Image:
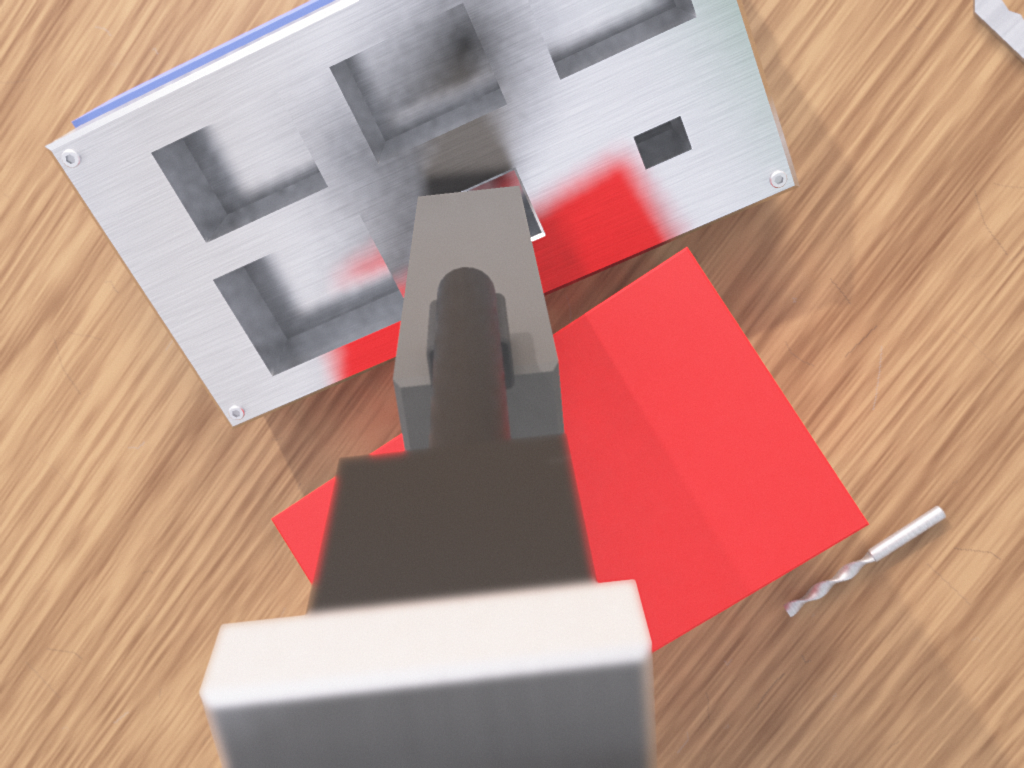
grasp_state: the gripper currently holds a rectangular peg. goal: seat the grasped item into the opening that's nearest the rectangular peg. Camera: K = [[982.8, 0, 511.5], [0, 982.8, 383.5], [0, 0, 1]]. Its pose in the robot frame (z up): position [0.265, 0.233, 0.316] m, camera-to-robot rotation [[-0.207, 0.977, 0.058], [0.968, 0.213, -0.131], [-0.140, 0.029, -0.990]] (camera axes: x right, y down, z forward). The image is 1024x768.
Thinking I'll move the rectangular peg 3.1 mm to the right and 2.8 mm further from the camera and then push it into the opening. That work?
Not yet. Turn the rectangular peg 18.3 deg anticlockwise, as seen from its back end. Then make that move, and slide it straight in.
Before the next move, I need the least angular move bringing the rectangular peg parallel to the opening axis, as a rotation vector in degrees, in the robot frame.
[0, 0, 0]
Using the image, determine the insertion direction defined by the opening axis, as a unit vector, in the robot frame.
[-0.37, -0.26, -0.89]
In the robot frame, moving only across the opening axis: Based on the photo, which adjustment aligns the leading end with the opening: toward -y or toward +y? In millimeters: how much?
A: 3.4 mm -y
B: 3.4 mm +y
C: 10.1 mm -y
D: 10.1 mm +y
B
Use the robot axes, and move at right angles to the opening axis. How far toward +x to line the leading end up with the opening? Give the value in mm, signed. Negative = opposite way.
1.8
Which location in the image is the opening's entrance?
[483, 222]
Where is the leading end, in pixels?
[472, 225]
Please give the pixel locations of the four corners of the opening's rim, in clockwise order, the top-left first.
[424, 211], [514, 170], [542, 233], [454, 272]
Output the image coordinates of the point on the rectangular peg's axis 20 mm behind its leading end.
[473, 247]
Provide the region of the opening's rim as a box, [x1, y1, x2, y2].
[424, 170, 542, 272]
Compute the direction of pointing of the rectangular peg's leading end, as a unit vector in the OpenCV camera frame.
[-0.05, -0.43, 0.90]
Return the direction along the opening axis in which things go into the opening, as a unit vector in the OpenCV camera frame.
[-0.05, -0.44, 0.90]
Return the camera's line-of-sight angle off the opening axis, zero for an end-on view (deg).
16.9
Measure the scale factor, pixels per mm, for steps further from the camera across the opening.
3.4
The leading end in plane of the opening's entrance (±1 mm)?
no
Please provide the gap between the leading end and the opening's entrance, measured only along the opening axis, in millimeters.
11.2
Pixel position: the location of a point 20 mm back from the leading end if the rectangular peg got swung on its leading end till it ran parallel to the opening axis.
[473, 248]
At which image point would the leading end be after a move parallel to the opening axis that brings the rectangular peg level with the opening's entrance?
[472, 213]
